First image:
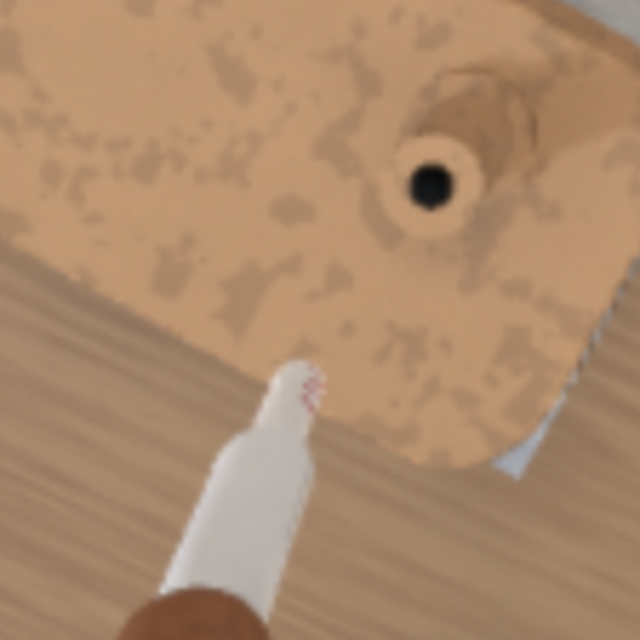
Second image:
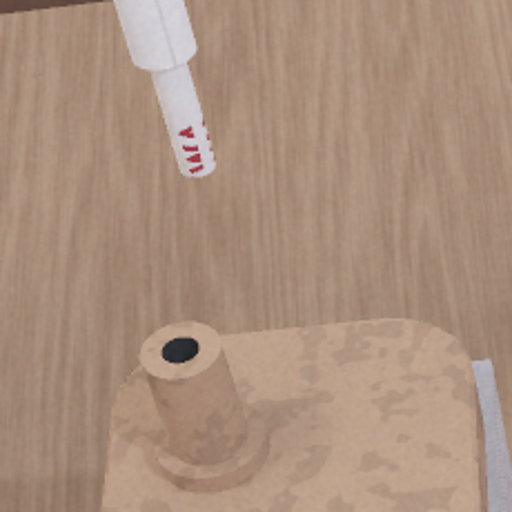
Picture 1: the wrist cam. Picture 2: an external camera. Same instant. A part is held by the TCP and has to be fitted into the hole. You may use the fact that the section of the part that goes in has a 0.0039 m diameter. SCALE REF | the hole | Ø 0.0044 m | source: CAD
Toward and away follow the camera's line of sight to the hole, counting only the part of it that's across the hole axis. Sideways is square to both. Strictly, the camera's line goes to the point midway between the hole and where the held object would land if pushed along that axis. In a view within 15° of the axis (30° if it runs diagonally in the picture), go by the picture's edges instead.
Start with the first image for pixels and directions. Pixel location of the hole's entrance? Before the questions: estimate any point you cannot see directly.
(431, 186)

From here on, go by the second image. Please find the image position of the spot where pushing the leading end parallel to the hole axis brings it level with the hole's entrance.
(251, 343)

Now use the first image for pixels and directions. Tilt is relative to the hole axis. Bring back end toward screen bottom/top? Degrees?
Toward screen top, 2°

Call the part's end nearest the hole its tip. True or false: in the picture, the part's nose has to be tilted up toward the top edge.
False

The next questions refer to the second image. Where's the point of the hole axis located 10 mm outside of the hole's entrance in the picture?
(159, 287)

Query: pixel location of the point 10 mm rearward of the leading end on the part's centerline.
(174, 87)

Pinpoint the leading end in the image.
(198, 167)

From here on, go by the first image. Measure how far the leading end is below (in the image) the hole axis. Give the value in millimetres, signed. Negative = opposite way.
+7.1

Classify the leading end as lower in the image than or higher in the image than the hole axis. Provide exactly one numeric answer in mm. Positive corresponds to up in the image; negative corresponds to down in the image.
-7.1

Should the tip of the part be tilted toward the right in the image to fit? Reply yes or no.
yes

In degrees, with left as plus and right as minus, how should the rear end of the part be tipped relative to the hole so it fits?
+7°

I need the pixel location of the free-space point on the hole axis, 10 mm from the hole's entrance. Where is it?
(405, 221)

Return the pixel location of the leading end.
(297, 384)

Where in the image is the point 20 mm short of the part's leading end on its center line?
(247, 517)

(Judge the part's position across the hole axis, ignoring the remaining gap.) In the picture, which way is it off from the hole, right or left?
left

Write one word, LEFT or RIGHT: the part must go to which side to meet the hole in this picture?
RIGHT

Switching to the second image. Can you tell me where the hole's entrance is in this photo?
(180, 350)

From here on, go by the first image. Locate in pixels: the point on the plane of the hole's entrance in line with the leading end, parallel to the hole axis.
(384, 264)
